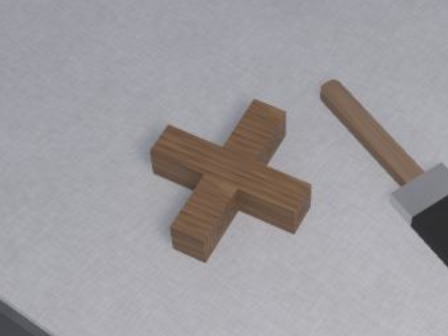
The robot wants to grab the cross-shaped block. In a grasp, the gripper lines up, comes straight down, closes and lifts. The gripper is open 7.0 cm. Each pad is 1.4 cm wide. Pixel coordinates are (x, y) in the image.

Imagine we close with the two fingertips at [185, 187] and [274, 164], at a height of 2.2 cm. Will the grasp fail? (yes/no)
no
